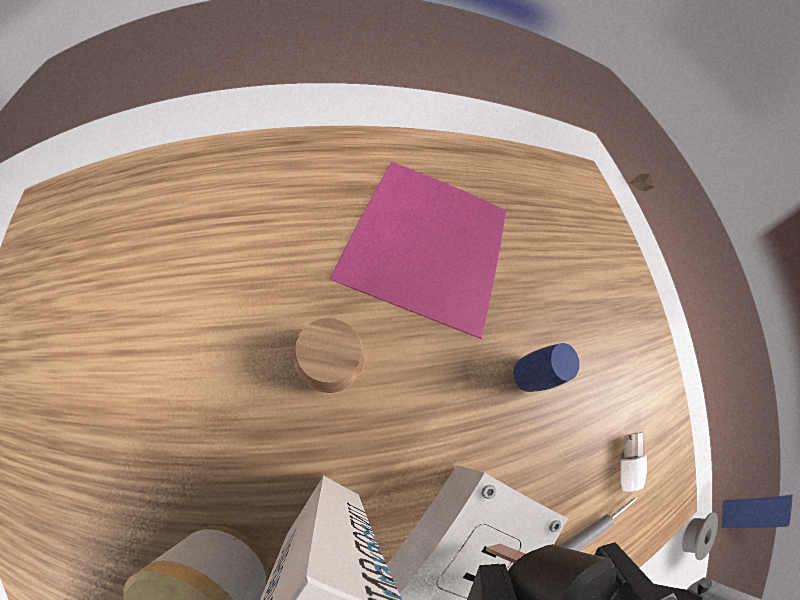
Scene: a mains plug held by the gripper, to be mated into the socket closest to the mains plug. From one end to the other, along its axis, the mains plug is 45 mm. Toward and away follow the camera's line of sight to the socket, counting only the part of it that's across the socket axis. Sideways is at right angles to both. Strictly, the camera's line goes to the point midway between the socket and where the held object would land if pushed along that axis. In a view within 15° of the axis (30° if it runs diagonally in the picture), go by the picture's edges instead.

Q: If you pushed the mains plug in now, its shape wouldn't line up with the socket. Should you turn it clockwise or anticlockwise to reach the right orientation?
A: Turn it clockwise.
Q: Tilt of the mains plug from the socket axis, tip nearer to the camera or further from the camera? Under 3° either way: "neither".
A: Nearer
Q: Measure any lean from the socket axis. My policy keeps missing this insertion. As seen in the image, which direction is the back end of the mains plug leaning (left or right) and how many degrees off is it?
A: Right, 7 degrees
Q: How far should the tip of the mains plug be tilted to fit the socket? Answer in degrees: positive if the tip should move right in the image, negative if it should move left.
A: +7°
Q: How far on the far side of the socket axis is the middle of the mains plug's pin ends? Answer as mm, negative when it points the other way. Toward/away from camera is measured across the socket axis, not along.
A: -3.8
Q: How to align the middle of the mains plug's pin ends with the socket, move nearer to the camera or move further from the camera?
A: Further
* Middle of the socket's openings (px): (481,565)
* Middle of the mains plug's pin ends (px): (490,561)
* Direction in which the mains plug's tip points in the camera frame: [-0.40, 0.31, 0.86]
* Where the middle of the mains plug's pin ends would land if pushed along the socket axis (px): (480,554)
